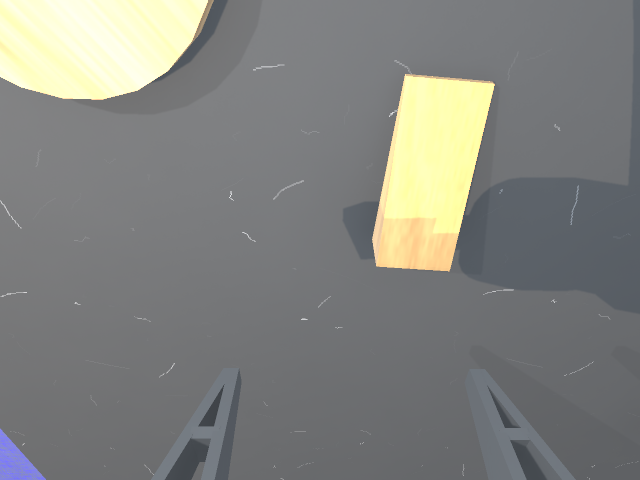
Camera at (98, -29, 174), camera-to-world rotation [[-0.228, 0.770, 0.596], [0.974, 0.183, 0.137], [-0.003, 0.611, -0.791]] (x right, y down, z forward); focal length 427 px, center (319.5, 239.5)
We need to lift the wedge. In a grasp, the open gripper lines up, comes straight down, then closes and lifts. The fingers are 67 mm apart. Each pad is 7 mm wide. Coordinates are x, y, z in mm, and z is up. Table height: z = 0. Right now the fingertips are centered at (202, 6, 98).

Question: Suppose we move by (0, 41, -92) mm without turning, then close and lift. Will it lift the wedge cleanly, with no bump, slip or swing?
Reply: Yes

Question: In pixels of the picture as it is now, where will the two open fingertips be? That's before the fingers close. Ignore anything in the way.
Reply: (354, 220) and (494, 221)
